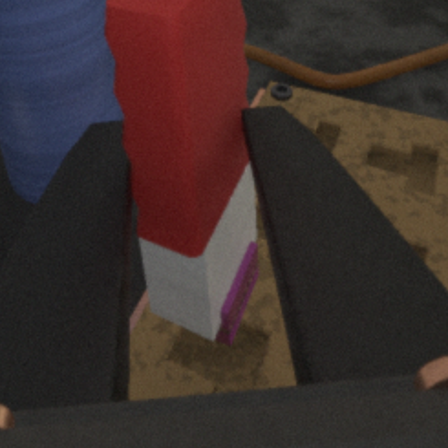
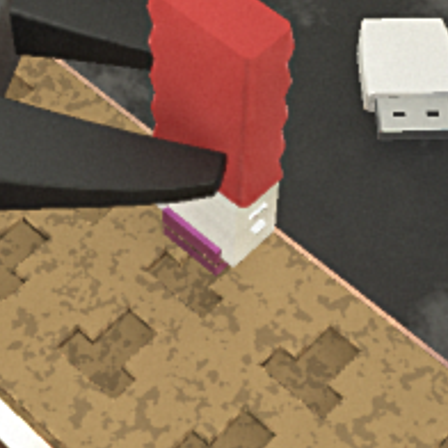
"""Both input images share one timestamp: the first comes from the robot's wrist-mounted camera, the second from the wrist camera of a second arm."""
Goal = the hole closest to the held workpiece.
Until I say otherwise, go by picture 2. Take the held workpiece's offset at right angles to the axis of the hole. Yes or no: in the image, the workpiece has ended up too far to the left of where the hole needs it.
No
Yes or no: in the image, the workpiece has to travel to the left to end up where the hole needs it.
Yes
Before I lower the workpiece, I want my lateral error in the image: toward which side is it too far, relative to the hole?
The right.
